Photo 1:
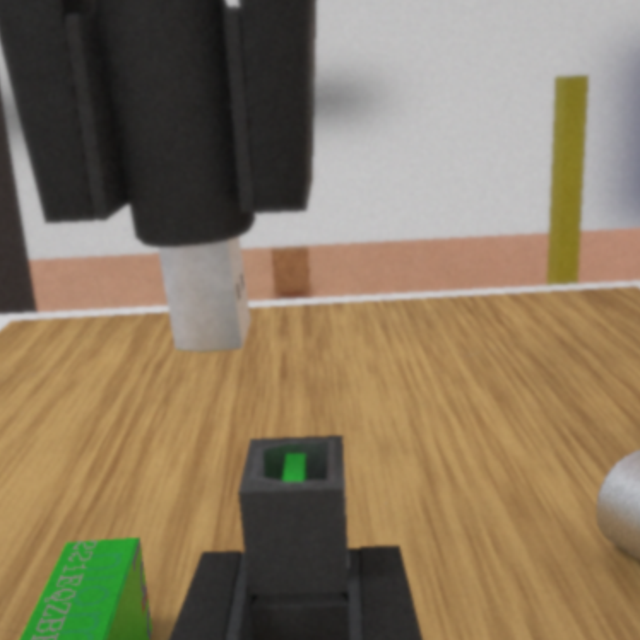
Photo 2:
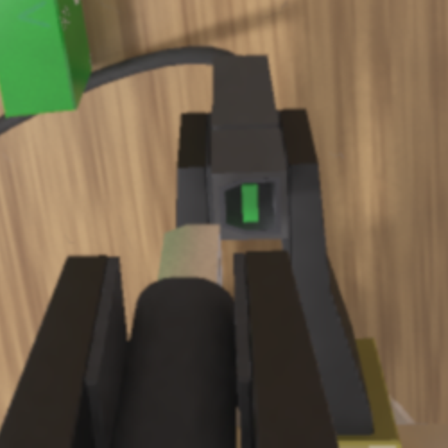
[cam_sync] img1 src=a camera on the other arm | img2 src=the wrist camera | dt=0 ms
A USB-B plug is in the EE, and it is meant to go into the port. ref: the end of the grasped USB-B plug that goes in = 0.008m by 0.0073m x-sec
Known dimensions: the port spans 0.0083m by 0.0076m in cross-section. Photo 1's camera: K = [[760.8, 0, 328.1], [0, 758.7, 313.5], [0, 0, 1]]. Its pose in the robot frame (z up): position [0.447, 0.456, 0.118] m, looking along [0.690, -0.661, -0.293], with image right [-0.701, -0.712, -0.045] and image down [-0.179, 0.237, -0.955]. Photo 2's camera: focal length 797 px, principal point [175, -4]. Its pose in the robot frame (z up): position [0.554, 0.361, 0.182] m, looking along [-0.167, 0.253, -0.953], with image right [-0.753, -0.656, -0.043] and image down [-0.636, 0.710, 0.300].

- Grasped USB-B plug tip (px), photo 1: [213, 338]
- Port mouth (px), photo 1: [293, 461]
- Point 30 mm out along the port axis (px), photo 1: [274, 193]
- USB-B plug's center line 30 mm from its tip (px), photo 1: [169, 49]
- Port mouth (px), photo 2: [250, 206]
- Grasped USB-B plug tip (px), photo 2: [193, 249]
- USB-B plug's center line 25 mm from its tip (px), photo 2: [178, 406]
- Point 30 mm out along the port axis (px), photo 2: [261, 358]
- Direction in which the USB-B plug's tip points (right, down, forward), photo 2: [0.08, -0.36, 0.93]
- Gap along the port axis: 0.0139 m
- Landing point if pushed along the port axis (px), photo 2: [195, 190]
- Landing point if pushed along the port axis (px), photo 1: [225, 450]
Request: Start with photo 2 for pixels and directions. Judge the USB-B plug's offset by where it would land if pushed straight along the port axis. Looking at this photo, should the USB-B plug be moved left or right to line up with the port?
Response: It should be moved right.
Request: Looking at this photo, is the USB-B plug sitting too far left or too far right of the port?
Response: It's sitting too far left.
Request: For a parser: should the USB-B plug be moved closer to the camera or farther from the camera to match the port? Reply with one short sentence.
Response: It should be moved farther from the camera.
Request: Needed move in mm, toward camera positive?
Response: -2.9 mm
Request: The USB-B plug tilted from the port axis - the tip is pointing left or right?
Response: Right
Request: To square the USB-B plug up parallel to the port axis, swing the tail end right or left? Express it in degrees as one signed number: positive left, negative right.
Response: -2
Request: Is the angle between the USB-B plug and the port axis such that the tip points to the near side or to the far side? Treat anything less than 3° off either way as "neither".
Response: neither
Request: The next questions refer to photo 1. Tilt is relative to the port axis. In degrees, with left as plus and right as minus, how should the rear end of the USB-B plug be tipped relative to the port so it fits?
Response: -2°
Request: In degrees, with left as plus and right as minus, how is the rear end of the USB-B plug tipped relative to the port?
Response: +2°
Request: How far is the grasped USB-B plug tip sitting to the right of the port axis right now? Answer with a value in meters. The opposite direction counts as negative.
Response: -0.0075
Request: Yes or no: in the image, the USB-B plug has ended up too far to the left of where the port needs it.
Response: Yes
